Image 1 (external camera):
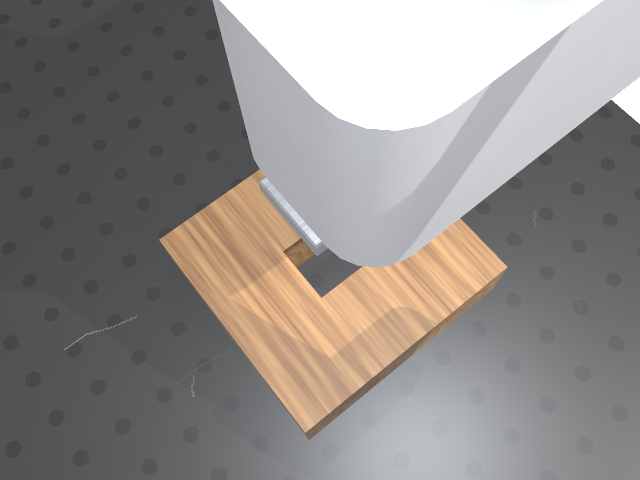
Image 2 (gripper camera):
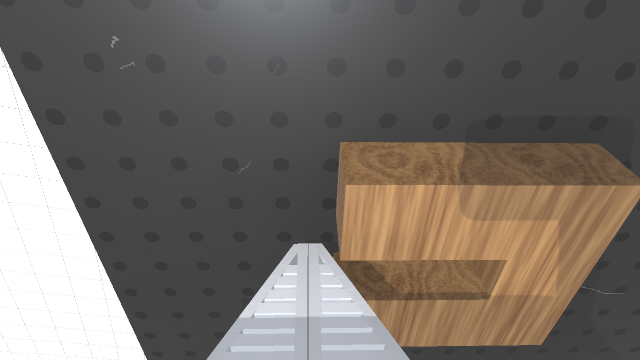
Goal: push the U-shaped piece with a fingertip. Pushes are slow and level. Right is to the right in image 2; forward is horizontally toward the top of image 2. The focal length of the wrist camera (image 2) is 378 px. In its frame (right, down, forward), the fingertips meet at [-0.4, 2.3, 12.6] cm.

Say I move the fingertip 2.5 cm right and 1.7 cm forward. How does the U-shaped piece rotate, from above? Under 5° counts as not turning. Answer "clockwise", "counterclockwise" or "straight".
clockwise

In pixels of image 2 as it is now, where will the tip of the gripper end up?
[387, 209]

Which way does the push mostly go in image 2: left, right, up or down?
right
